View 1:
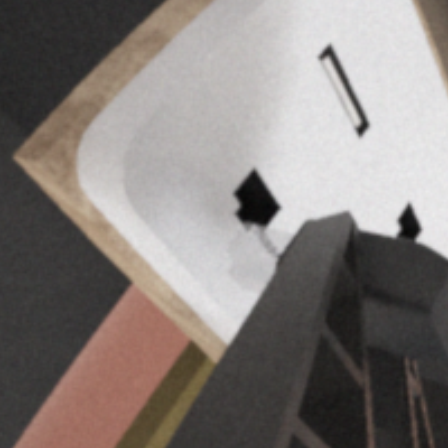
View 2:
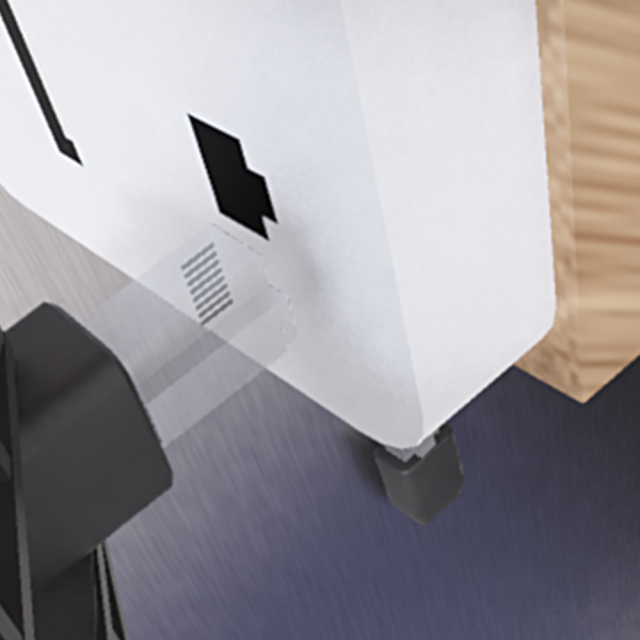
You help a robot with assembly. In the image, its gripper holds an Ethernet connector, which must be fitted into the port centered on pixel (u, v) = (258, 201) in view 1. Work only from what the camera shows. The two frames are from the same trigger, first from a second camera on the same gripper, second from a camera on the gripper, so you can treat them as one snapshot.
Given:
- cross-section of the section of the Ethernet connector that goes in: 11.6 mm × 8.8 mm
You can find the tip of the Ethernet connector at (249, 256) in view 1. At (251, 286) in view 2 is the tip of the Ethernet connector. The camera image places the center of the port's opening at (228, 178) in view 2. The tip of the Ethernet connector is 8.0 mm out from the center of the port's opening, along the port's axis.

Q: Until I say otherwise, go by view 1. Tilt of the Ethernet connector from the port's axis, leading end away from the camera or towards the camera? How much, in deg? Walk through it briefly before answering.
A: If it were straight, the Ethernet connector would be seen about 45° from end-on
It's seen about 46° from end-on
Its rear end leans 46 - 45 = 1° away from the camera, so its leading end points towards the camera
Answer: 1 degree towards
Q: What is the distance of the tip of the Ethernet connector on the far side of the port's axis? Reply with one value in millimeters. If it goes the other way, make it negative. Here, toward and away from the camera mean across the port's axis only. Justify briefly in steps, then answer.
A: View 1: leading end at (249, 256), port at (258, 201)
View 2: leading end at (251, 286), port at (228, 178)
Let g be the gap along the axis, d the offset away from view 1's camera, and s the offset downward in view 1
s ≈ 10.5 mm
In view 1 it looks 0.8 mm out along the axis: 0.7 g + 0.72 d - 0.04 s = 0.8
In view 2 it looks 3.9 mm out along the axis: 0.92 g - 0.09 d - 0.38 s = 3.9
Solving: g = 8.0 mm, d = -6.1 mm
Answer: -6.1
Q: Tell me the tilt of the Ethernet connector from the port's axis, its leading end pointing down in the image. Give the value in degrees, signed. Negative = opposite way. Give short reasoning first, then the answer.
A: Leading end at (249, 256)
30 mm back along its center line: (383, 293)
If it were straight, that would be at (380, 299)
The difference has a component of 5.8 px up in the image
At about 6.48 px/mm, that's 5.8 / 6.48 = 0.9 mm
Its rear end leans asin(0.9 / 30) = 2° that way, so its leading end points down in the image
Answer: 2
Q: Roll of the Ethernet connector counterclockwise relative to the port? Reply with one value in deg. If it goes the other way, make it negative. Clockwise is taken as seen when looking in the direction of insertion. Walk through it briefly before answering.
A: Across its leading end, its midline runs from (235, 274) to (262, 237)
Matched to the port, that would run from (236, 274) to (262, 237)
So it's rolled about 1° clockwise
Answer: -1
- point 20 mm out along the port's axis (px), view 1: (334, 219)
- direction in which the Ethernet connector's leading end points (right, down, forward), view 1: [-0.78, -0.23, 0.58]
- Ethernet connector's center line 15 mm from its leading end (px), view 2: (114, 392)
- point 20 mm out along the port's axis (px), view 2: (63, 311)
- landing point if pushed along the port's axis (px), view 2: (321, 229)
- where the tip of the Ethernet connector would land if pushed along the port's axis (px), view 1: (221, 246)
